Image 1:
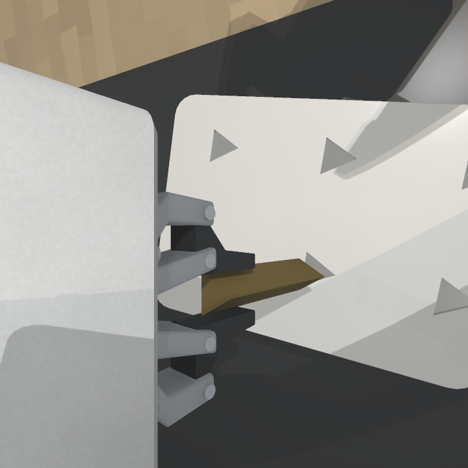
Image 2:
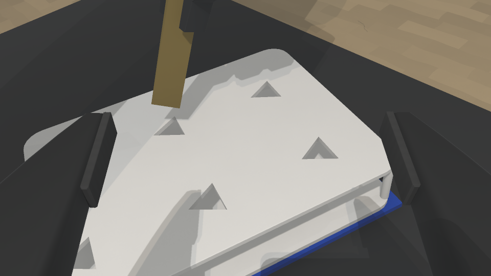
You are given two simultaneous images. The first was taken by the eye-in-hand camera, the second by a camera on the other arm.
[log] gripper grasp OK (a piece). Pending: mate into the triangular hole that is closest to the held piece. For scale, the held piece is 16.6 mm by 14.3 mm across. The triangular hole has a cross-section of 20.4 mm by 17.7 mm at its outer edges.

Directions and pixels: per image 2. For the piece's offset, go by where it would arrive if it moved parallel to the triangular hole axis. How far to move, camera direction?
1.2 mm away from the camera.

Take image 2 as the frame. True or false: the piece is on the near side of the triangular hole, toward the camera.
True

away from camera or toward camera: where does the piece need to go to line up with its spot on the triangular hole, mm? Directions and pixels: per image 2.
away from camera, 1.2 mm

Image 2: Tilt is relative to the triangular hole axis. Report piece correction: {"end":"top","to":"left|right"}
{"end":"top","to":"left"}

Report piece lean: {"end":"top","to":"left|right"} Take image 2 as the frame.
{"end":"top","to":"right"}

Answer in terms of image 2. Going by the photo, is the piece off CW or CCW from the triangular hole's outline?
It's off 11° CCW.

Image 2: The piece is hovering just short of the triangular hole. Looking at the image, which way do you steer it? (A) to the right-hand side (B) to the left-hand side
B

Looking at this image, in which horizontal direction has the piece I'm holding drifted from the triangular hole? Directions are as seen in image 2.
To the right.

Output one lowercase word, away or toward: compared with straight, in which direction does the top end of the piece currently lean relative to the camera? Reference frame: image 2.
away

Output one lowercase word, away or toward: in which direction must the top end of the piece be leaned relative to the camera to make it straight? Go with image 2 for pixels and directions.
toward

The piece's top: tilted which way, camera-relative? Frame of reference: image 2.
Away from the camera.
